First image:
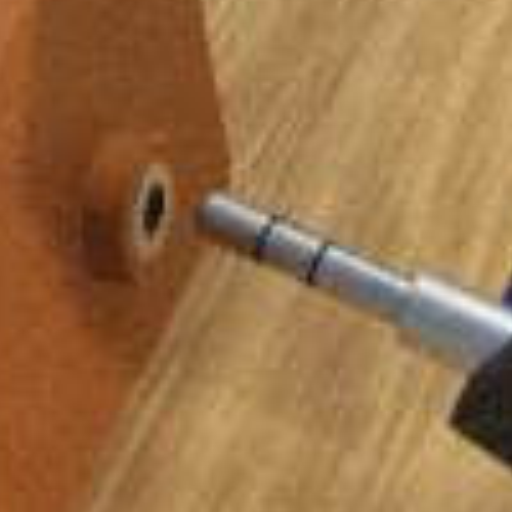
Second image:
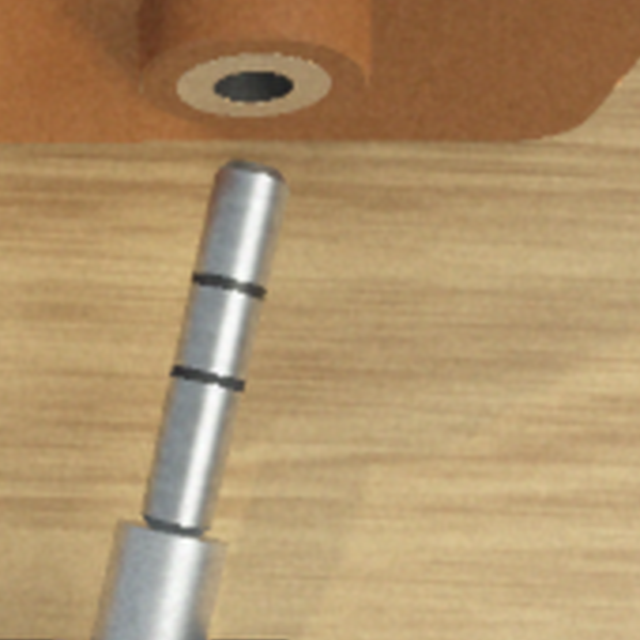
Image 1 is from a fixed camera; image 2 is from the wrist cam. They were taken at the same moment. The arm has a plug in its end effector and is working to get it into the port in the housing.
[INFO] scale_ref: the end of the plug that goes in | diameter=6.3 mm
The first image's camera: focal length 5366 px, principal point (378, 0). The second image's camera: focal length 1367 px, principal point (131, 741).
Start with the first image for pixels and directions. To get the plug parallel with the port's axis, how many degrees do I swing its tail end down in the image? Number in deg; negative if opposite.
-15
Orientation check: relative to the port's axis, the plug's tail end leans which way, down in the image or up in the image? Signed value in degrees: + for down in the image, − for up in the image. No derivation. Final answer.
15
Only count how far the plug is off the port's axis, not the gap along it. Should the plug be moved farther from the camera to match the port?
Yes
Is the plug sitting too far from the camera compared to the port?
No
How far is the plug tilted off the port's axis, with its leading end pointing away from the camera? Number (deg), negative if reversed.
3
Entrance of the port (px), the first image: (153, 211)
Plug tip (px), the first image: (204, 211)
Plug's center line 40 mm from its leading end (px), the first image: (488, 340)
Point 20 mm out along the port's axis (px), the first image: (306, 234)
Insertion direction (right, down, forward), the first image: [-0.94, -0.12, 0.31]
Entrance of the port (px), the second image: (253, 86)
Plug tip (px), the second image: (255, 168)
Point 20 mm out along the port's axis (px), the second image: (251, 336)
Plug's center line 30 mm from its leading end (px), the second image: (173, 531)
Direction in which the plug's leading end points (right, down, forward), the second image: [0.22, -0.95, -0.22]
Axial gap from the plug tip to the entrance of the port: 6.9 mm
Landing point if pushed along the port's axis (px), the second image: (255, 80)
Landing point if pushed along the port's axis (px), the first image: (152, 203)
